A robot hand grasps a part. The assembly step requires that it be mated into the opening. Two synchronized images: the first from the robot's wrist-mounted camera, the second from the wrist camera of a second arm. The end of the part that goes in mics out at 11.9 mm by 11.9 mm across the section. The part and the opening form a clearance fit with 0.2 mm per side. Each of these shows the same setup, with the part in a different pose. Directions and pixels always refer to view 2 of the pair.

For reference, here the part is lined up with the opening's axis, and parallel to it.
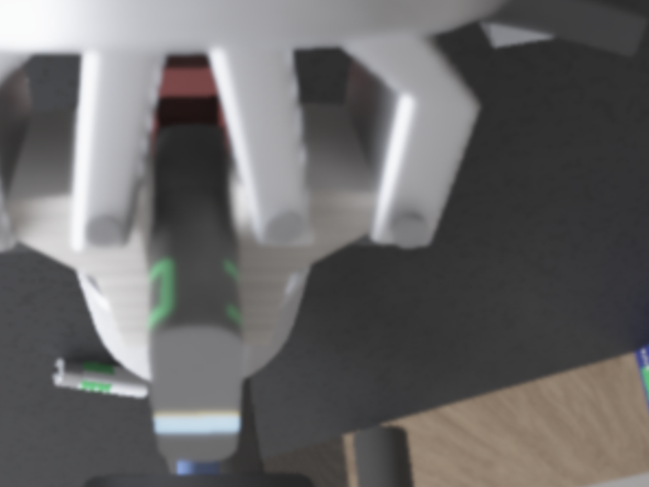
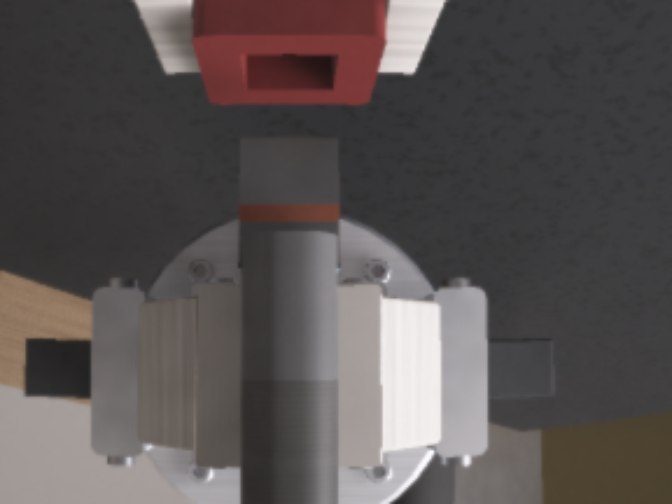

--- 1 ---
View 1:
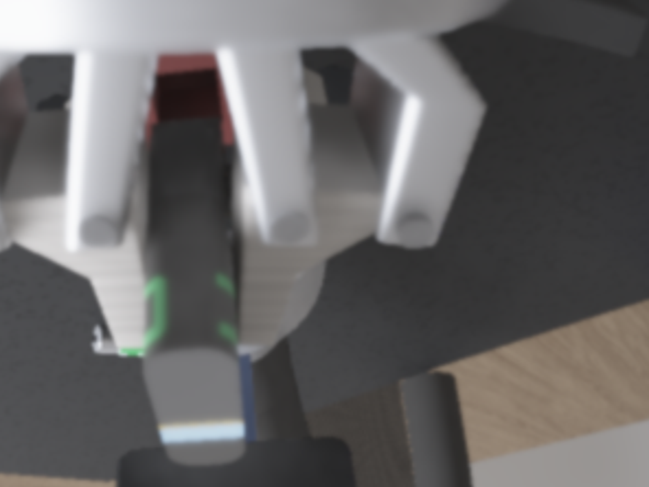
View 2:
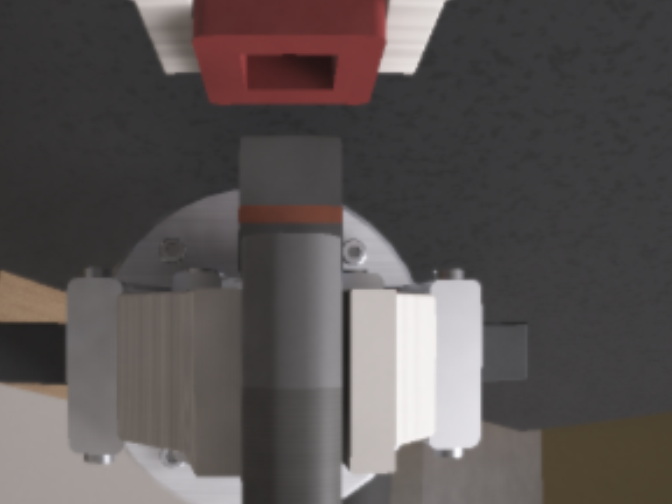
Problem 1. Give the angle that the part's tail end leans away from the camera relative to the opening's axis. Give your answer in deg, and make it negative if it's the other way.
0

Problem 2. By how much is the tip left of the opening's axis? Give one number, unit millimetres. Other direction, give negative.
0

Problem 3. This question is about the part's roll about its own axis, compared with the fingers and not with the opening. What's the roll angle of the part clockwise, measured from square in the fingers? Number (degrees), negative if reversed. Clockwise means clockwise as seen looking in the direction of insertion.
-5
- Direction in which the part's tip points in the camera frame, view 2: [0.00, -0.99, 0.14]

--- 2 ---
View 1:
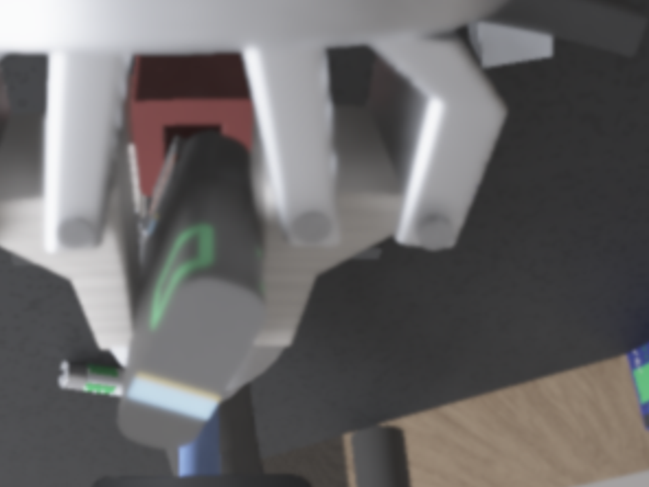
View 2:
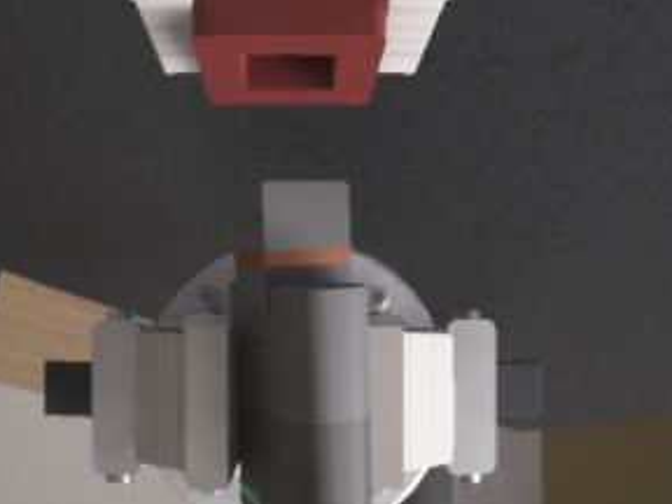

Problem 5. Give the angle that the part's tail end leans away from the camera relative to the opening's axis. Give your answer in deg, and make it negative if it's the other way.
10

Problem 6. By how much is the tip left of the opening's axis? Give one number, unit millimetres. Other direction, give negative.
0

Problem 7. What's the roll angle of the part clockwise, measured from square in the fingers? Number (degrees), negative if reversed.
22
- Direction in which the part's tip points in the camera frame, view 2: [-0.04, -1.00, -0.02]

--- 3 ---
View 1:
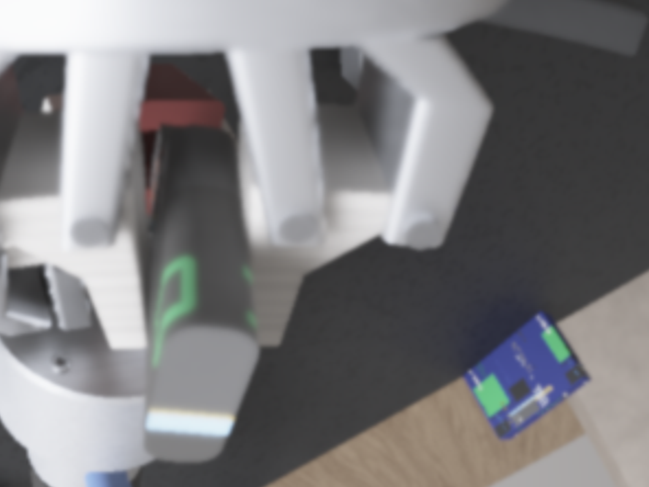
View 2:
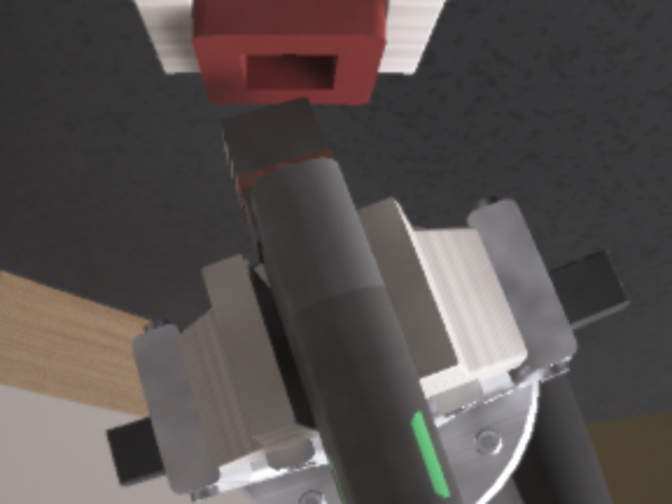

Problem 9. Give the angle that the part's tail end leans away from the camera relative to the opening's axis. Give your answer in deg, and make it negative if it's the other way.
-12

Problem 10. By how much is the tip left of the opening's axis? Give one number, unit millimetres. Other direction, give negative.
3

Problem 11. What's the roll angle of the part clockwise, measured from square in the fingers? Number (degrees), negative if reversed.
10
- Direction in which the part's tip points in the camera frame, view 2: [-0.30, -0.89, 0.33]

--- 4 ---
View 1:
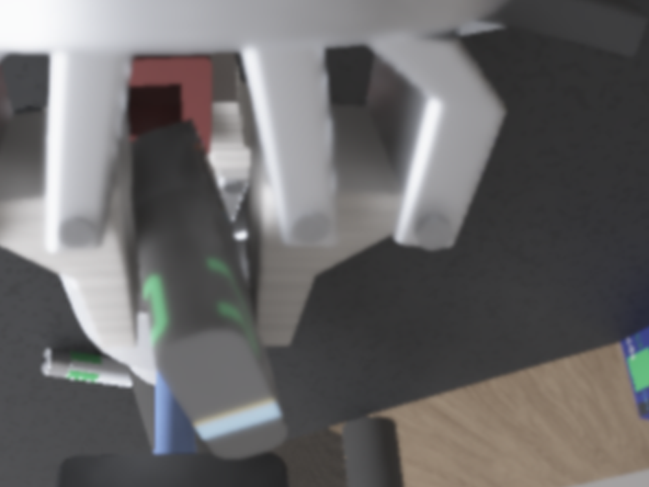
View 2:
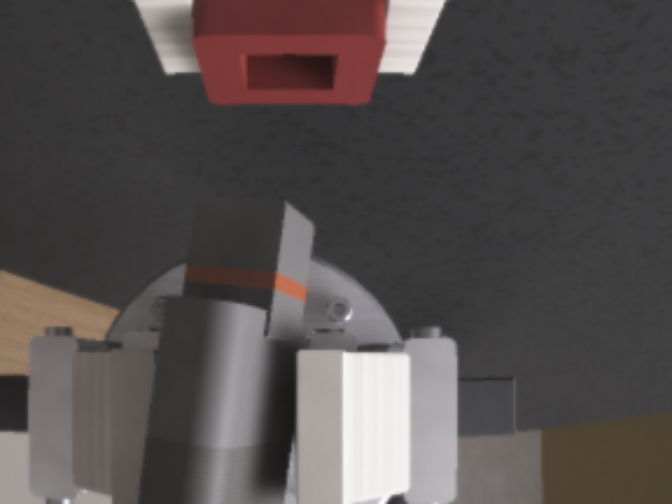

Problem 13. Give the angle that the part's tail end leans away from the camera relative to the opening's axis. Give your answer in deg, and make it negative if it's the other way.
0

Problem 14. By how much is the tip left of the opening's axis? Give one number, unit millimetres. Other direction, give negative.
4

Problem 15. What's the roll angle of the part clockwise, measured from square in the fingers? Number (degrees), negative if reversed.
-18
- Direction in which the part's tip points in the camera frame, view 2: [0.13, -0.98, 0.15]

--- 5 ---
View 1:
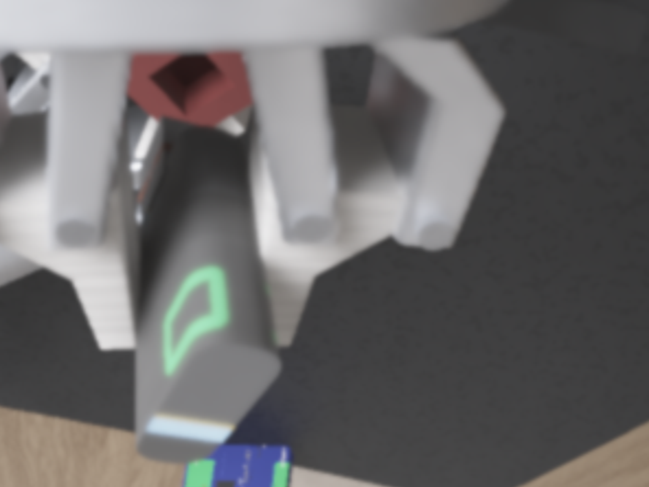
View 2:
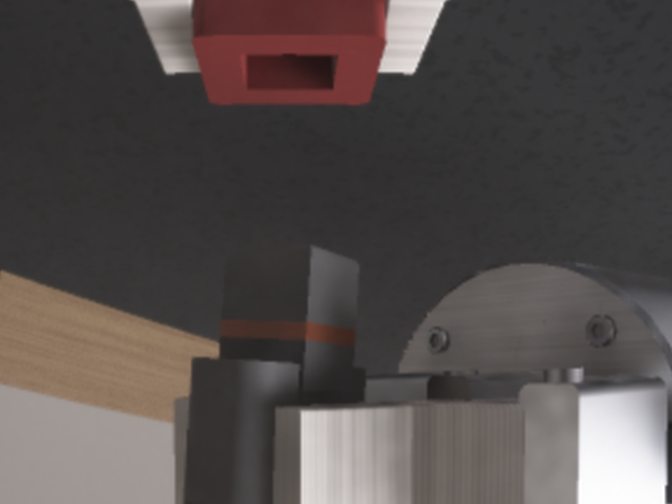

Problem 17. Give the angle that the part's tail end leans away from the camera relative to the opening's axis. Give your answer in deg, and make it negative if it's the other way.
0

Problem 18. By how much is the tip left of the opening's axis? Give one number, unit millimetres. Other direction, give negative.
-1

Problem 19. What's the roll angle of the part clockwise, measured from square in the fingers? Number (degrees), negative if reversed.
22
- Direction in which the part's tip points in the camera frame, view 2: [0.06, -0.99, 0.15]
